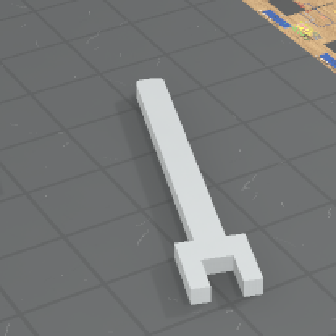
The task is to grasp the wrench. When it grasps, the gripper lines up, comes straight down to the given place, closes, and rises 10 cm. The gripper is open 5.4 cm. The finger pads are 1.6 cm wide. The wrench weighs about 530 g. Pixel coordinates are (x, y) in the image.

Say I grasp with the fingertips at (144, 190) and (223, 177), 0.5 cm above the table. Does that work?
Yes.
